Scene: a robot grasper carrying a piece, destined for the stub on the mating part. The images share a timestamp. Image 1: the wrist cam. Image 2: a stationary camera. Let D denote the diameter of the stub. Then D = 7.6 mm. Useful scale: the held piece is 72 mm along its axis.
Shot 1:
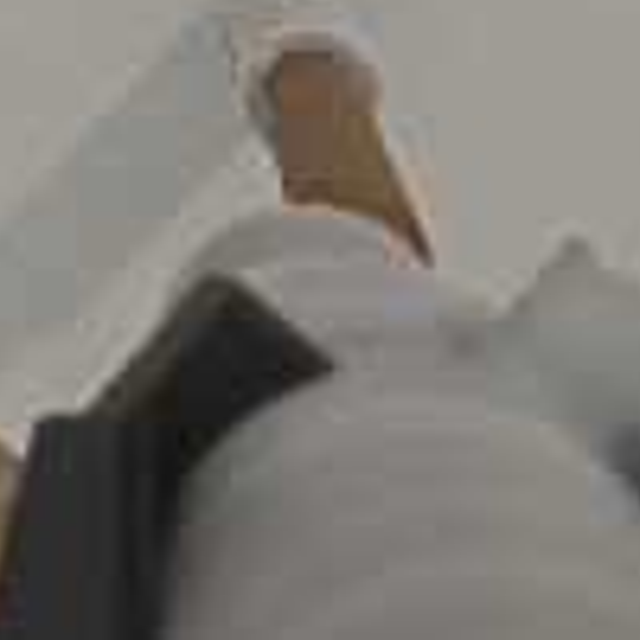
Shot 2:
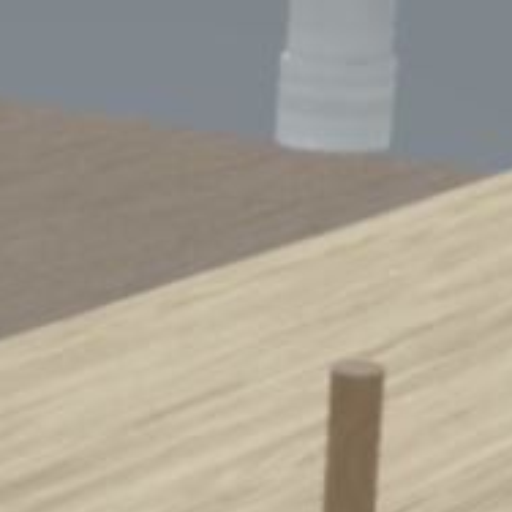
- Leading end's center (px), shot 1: (303, 351)
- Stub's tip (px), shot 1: (366, 260)
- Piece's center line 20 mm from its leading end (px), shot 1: (347, 472)
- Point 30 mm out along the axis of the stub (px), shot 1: (413, 397)
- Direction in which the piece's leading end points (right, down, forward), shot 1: [0.00, -0.07, 1.00]
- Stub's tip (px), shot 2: (358, 367)
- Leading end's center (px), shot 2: (332, 143)
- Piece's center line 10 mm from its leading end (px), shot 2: (338, 61)
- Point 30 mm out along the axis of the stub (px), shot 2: (372, 140)
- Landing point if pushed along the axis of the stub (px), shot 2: (320, 372)
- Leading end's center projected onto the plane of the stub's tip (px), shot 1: (274, 221)

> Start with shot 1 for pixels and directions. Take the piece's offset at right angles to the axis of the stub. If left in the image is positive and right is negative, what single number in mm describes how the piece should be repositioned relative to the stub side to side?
-5.4 mm

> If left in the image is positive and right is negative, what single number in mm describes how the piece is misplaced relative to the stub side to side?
+5.4 mm

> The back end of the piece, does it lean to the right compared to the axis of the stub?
Yes

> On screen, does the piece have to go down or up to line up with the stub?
Down

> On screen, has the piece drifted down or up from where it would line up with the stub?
Up

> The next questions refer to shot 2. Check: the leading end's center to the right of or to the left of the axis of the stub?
Left

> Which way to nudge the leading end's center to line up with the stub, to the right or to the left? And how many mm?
5.2 mm right
